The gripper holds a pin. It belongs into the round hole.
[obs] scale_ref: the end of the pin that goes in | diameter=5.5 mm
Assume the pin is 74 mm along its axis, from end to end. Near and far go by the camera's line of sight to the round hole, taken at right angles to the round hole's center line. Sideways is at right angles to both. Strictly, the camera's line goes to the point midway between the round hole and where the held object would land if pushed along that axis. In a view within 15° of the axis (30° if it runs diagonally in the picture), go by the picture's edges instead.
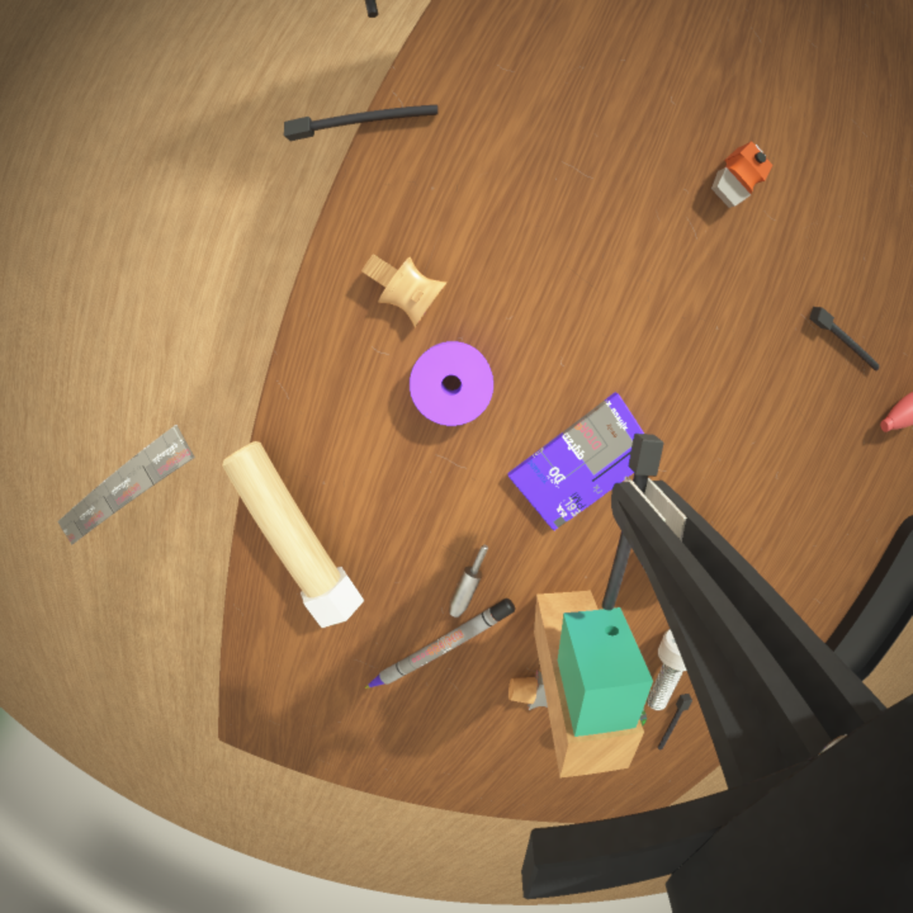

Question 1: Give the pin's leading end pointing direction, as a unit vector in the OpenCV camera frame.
[-0.06, 0.94, 0.34]
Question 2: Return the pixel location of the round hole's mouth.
(611, 630)
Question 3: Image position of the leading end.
(607, 606)
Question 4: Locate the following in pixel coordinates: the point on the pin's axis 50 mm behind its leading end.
(636, 498)
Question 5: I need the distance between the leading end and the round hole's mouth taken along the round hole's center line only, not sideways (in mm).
12 mm
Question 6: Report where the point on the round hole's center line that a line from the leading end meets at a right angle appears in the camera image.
(615, 610)
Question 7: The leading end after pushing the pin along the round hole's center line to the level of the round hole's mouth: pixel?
(603, 626)
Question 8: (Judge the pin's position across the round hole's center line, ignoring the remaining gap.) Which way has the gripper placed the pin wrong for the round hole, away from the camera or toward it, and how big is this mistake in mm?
Away from the camera, 2 mm.
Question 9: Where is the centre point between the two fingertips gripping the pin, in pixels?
(633, 493)
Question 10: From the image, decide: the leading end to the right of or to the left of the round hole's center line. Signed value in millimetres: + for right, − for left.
-4
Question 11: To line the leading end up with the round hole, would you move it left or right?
Right
